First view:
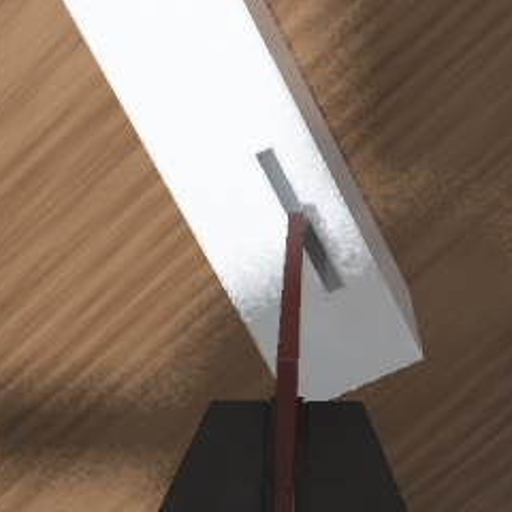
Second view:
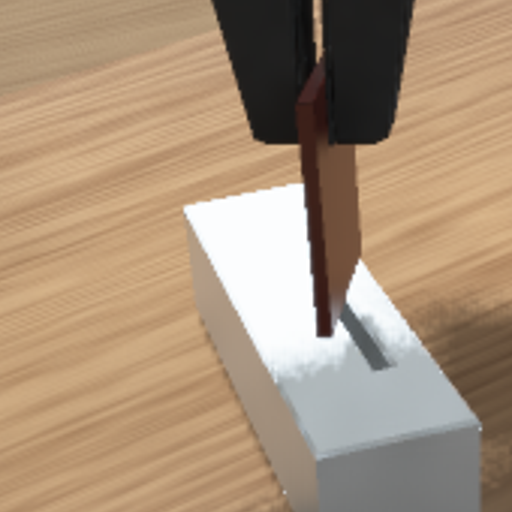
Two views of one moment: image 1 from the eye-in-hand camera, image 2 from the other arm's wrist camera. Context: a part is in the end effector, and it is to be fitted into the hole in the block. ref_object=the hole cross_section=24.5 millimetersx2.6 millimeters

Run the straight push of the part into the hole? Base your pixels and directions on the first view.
No. Roll the part 27° anticlockwise, as seen from its tail end. Move the part 0.7 mm to the right and 5.9 mm nearer to the camera. Then push it straight in.
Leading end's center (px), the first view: x=293, y=292
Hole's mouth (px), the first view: x=300, y=224
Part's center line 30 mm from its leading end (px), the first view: x=284, y=449
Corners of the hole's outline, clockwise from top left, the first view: x=254, y=156, x=271, y=149, x=343, y=289, x=328, y=296
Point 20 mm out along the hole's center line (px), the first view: x=299, y=300
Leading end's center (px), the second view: x=340, y=293
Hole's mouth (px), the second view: x=355, y=324
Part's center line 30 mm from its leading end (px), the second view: x=323, y=81
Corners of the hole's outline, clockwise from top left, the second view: x=321, y=288, x=338, y=285, x=392, y=364, x=374, y=368
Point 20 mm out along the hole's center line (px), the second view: x=348, y=196
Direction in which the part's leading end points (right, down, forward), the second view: [0.14, 0.83, 0.55]
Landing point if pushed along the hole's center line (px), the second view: x=343, y=346
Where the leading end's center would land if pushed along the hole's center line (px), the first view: x=294, y=261
